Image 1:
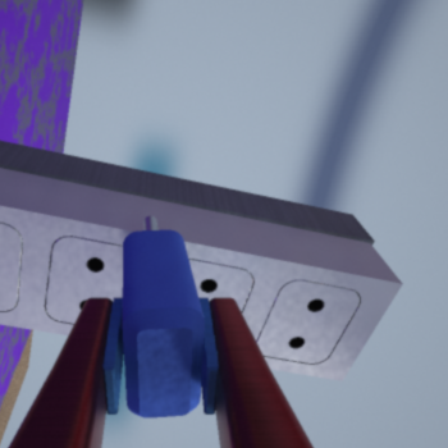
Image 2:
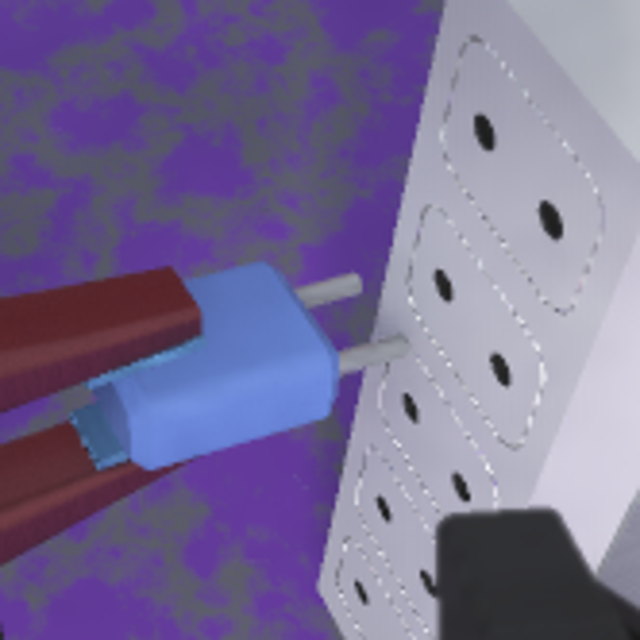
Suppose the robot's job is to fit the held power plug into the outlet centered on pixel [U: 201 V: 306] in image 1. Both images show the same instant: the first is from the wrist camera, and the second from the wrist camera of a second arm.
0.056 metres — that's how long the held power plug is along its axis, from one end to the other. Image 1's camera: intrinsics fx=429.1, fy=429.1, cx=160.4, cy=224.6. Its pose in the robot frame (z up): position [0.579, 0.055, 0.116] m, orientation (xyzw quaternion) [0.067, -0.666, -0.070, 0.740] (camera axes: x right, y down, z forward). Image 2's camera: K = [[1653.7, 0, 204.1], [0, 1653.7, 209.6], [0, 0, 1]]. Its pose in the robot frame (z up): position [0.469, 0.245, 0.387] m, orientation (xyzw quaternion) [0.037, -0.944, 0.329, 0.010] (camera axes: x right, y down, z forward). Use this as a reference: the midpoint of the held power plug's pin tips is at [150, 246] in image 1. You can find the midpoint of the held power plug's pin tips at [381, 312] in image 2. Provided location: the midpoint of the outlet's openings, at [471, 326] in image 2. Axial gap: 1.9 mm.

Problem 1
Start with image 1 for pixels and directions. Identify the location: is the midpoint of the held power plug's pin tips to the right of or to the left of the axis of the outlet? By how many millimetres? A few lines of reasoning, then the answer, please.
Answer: Tip at [150, 246], outlet at [201, 306]
Gap along the axis ≈ 1.9 mm
Pushed straight in, it lands at [150, 243]
Its miss has a component of 47.8 px to the left
Scale that way ≈ 2.83 px/mm
Offset = 47.8 / 2.83 = 16.9 mm
Answer: left, 16.9 mm
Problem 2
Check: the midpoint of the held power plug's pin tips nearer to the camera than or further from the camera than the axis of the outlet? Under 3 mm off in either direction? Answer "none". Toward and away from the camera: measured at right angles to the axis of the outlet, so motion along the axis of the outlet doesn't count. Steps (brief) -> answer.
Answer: Image 1: tip at [150, 246], outlet at [201, 306]
Image 2: tip at [381, 312], outlet at [471, 326]
Let g be the gap along the axis, d the offset away from image 1's camera, and s the offset to the right in image 1
s ≈ -16.9 mm
In image 1 it looks -21.2 mm out along the axis: 0.65 g + 0.76 d + 0.06 s = -21.2
In image 2 it looks 14.8 mm out along the axis: 0.91 g - 0.29 d - 0.3 s = 14.8
Solving: g = 1.8 mm, d = -28.1 mm
Answer: nearer
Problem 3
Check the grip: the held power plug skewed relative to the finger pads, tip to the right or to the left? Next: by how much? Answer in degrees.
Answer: left, 4°
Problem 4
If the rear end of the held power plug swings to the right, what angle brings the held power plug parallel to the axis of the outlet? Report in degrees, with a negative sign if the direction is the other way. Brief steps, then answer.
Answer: Tip at [150, 246]
50 mm back along its center line: [162, 354]
If it were straight, that would be at [145, 361]
The difference has a component of 17.8 px to the right
At about 4.31 px/mm, that's 17.8 / 4.31 = 4.1 mm
Its rear end leans asin(4.1 / 50) = 5° that way, so its tip points to the left
Answer: -5
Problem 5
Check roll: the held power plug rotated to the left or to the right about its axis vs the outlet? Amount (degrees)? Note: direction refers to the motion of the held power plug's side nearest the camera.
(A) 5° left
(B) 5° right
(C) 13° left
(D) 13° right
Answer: C
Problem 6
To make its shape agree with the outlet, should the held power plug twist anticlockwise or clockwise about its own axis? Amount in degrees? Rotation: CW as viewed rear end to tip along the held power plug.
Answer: clockwise, 13°
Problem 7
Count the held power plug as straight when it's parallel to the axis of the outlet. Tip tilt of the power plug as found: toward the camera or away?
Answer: As found, the tip is tilted 2° away from the camera.
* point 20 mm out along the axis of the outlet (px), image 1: [206, 345]
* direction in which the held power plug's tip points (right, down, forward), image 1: [-0.08, -0.45, 0.89]
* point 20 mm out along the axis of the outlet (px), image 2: [370, 366]
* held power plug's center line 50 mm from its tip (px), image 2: [137, 381]
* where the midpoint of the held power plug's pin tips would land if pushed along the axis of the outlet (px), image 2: [390, 309]
